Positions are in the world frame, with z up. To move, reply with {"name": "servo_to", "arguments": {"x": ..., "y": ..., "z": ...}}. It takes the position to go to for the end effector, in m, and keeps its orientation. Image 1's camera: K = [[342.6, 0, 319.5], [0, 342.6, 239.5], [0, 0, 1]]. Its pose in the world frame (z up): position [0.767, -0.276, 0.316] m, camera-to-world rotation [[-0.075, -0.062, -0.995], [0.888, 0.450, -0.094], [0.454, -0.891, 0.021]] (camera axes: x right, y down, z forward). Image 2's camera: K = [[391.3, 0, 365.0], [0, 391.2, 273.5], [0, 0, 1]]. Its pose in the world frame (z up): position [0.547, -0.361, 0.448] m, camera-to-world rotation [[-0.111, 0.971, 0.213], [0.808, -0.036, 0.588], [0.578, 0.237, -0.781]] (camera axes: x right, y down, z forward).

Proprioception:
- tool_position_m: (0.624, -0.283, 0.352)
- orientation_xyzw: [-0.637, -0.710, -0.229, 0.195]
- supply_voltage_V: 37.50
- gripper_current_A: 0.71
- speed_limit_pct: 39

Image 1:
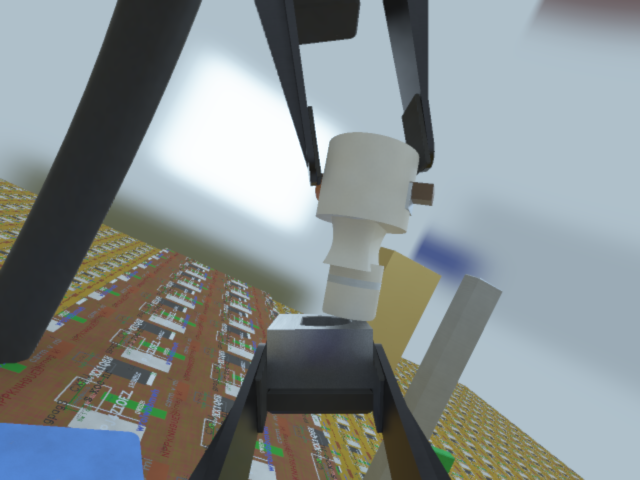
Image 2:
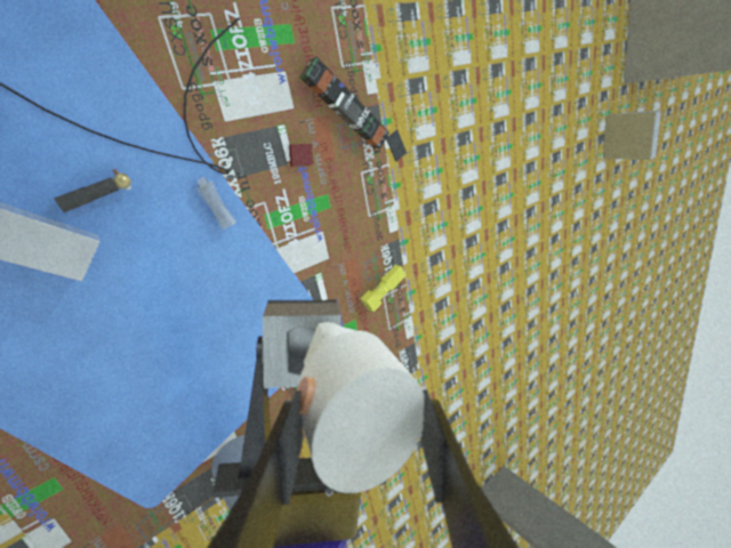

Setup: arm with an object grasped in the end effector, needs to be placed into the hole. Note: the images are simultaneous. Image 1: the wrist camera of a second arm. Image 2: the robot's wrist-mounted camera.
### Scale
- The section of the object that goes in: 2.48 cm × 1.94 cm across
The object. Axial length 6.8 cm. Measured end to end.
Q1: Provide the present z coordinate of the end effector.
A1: 0.352 m

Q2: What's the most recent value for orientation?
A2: [-0.637, -0.710, -0.229, 0.195]

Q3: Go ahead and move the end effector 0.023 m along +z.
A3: {"name": "servo_to", "arguments": {"x": 0.624, "y": -0.283, "z": 0.375}}
